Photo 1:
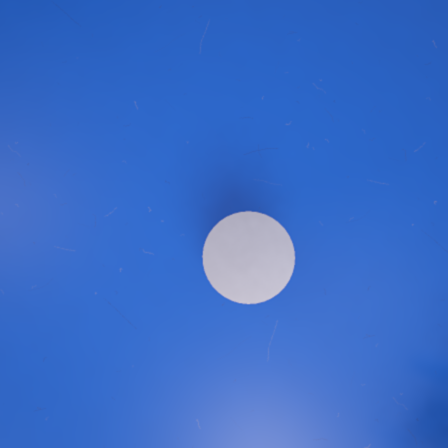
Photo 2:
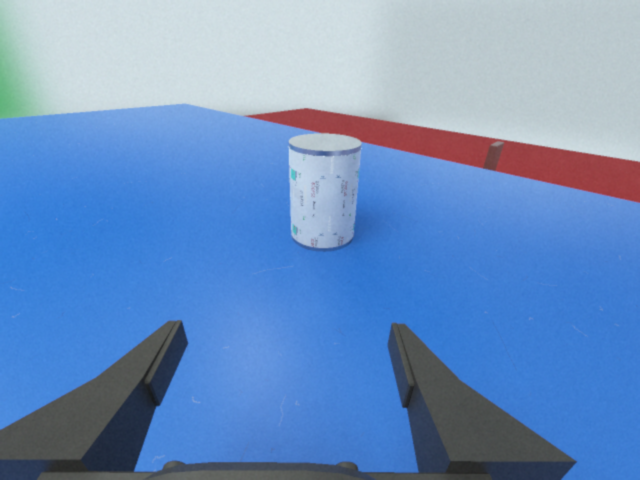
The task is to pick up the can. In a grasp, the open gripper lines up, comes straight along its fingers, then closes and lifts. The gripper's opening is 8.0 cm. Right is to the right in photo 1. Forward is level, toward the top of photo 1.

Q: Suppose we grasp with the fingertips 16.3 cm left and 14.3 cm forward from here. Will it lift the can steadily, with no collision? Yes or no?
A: No
